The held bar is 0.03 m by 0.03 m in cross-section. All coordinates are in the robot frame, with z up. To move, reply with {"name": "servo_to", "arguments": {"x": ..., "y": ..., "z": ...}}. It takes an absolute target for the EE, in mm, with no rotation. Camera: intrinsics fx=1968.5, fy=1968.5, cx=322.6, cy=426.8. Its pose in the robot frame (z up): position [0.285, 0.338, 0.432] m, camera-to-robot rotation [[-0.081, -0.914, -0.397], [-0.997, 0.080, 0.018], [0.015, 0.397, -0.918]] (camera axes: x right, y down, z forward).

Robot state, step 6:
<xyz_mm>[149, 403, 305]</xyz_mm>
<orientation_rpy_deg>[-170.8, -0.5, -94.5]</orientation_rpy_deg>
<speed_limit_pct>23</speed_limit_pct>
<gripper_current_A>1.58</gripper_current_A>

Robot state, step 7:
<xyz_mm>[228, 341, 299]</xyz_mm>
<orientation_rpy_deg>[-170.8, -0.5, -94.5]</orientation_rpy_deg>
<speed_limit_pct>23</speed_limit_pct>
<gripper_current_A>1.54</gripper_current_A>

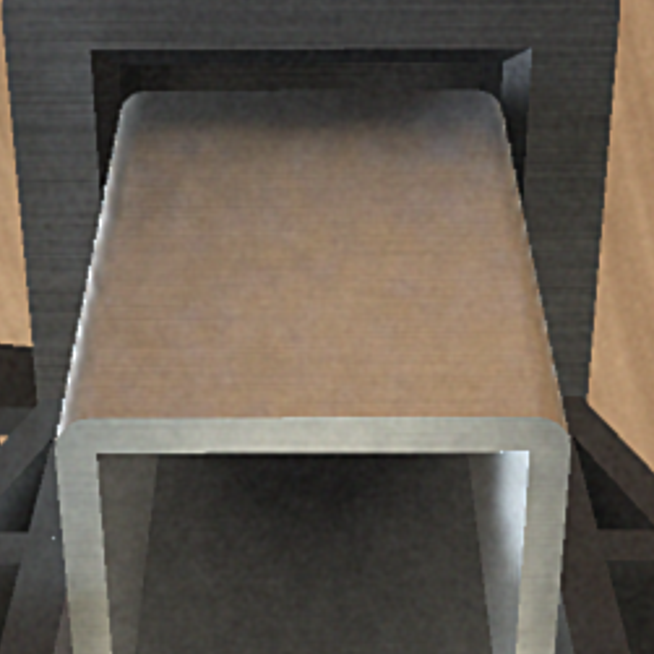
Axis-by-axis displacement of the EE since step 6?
[79, -62, -6]
